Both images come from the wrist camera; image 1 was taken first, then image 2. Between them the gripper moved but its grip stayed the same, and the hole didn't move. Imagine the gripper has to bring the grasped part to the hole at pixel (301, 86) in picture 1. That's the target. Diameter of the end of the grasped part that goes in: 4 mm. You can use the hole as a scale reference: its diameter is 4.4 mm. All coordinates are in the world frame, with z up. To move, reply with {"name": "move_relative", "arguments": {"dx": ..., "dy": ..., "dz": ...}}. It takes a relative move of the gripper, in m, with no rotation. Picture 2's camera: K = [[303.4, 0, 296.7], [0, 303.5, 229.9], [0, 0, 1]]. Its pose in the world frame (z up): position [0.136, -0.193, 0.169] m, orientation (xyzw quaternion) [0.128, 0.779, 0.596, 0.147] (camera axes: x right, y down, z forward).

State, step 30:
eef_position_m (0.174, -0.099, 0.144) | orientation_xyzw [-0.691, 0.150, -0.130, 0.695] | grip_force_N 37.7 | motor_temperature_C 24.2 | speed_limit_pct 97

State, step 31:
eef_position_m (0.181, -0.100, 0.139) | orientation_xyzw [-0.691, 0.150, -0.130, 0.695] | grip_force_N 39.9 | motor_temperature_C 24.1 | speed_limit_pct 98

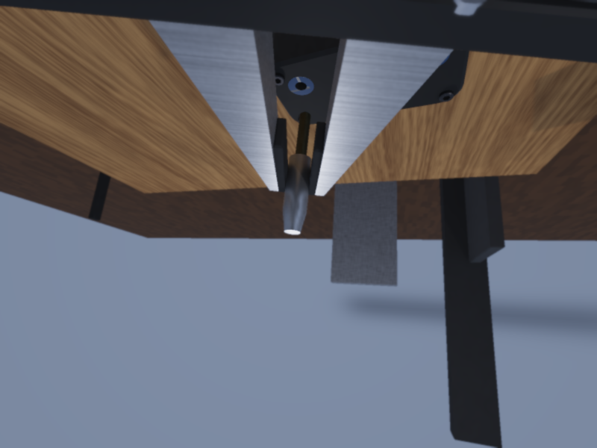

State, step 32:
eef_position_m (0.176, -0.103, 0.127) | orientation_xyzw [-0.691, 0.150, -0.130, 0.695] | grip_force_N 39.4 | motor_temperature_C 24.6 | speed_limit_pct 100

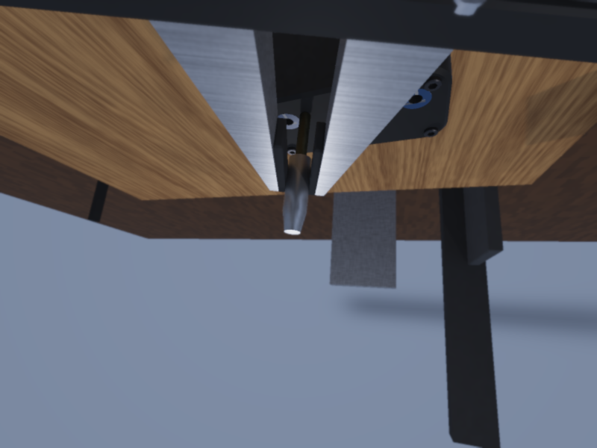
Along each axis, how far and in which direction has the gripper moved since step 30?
(0.002, -0.004, -0.017)
